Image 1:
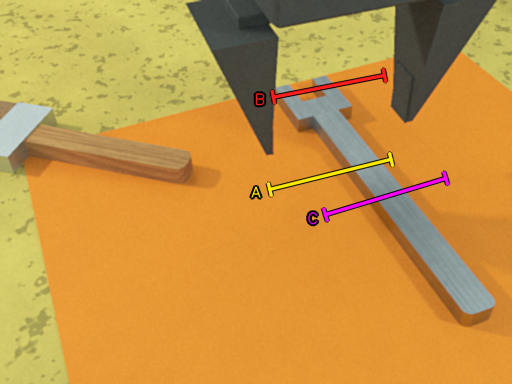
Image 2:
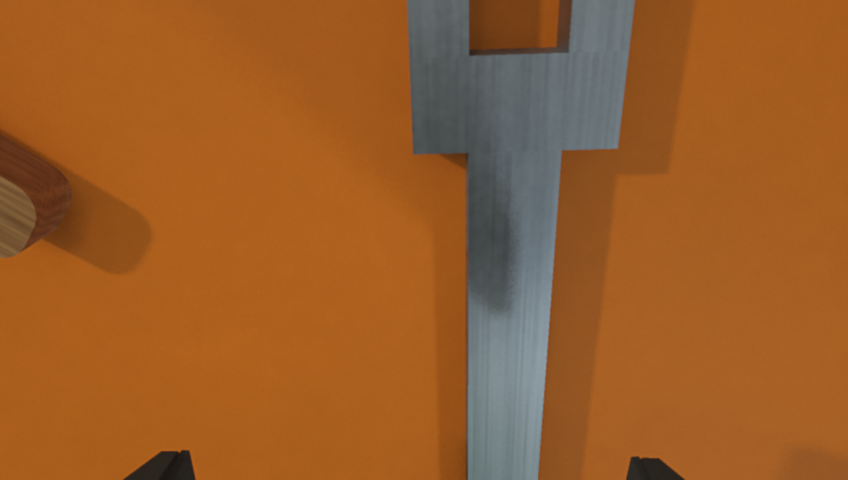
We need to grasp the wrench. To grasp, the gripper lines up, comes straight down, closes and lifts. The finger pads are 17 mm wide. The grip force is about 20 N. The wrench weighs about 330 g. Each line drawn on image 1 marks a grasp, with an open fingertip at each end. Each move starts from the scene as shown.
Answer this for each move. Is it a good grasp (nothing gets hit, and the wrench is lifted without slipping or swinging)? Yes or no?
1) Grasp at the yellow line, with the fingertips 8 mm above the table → Yes
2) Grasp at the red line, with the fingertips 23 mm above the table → No
